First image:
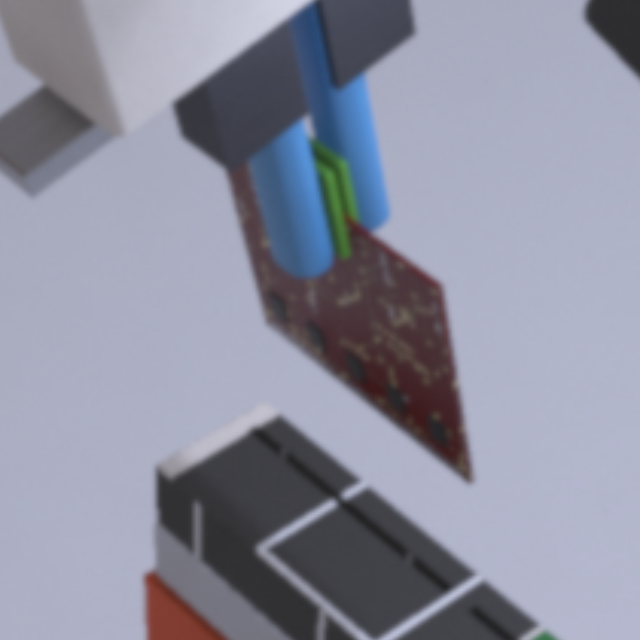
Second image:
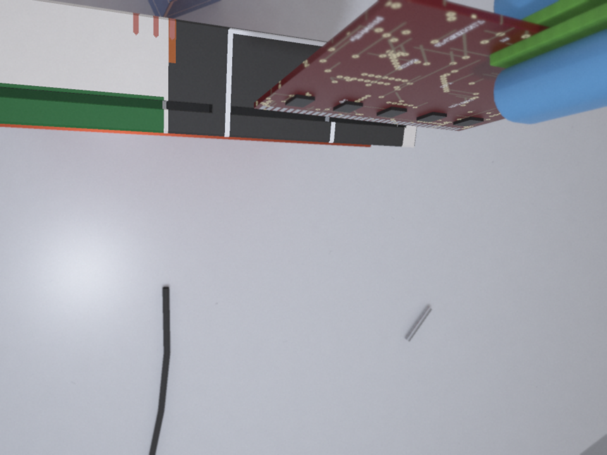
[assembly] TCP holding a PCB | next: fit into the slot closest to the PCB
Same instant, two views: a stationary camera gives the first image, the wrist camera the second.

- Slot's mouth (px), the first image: (348, 507)
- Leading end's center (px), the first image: (366, 400)
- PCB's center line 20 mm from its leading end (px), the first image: (354, 344)
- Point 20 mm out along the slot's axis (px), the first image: (352, 449)
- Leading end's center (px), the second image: (366, 118)
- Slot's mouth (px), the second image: (325, 117)
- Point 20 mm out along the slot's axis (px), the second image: (349, 118)
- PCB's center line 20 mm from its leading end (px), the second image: (406, 102)
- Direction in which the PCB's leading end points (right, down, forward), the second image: [-0.40, 0.00, 0.91]
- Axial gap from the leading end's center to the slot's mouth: 38.7 mm
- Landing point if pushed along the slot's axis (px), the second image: (317, 116)
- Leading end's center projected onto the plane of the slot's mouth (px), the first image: (358, 514)

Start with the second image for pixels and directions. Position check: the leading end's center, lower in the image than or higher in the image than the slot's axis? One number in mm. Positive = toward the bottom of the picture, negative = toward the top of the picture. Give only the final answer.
-0.2

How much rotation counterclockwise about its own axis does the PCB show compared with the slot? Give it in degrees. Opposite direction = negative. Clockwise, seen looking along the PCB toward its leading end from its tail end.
-1

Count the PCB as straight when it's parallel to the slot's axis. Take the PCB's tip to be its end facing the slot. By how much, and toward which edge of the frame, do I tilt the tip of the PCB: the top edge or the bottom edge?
13° toward the top edge

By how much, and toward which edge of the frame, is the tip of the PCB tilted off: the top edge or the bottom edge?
13° toward the bottom edge

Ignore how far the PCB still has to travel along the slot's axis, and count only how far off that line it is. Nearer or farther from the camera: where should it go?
farther

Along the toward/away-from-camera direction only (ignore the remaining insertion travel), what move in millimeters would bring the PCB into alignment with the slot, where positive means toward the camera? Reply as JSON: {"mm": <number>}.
{"mm": -3.5}

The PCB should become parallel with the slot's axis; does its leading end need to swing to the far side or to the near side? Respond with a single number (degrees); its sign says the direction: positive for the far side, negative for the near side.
2

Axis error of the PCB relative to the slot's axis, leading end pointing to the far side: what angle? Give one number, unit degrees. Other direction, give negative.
-2

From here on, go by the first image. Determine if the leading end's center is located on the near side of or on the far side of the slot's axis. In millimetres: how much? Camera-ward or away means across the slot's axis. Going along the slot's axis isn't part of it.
2.5 mm to the near side
